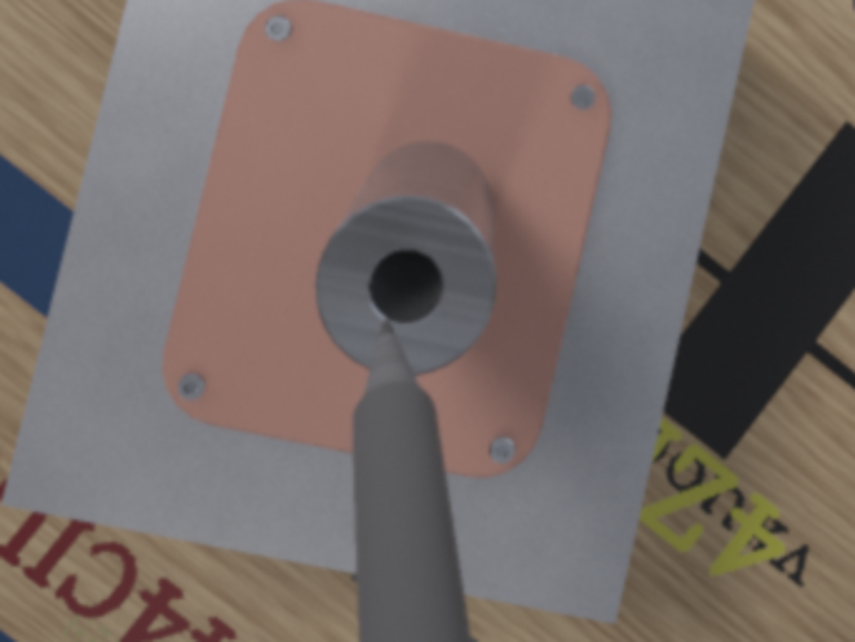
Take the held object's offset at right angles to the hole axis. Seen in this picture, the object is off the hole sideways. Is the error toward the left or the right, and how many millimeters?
Toward the left, 1 mm
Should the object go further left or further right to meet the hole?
right
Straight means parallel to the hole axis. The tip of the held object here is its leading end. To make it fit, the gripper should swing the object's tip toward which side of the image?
Right
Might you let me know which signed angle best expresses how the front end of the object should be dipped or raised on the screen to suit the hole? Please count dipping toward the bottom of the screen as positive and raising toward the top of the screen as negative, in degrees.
+13°
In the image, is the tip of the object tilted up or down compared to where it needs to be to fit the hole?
up
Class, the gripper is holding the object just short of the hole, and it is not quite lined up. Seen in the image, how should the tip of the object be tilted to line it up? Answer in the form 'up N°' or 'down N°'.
down 13°
